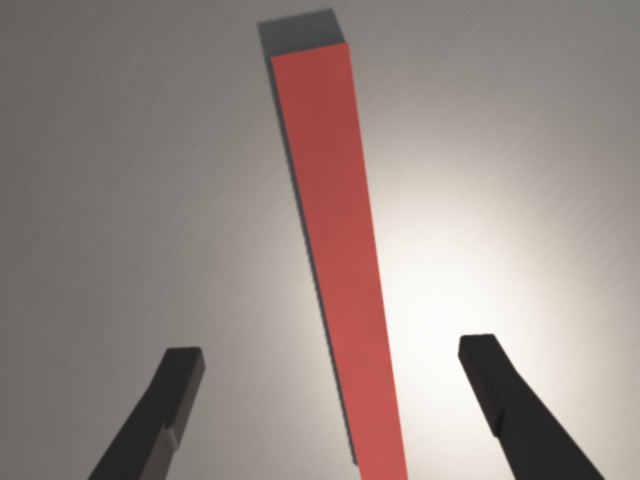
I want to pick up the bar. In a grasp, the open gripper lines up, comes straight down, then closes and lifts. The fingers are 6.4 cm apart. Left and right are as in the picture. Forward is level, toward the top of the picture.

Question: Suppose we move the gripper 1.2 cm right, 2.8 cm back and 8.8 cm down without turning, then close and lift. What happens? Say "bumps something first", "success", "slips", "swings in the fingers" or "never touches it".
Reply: never touches it

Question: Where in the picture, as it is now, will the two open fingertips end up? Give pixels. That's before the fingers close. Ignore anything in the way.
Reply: (281, 276) and (415, 270)

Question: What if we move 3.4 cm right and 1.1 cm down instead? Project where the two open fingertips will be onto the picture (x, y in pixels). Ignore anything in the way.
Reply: (337, 330) and (569, 319)

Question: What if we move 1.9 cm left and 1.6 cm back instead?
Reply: (141, 404) and (378, 393)
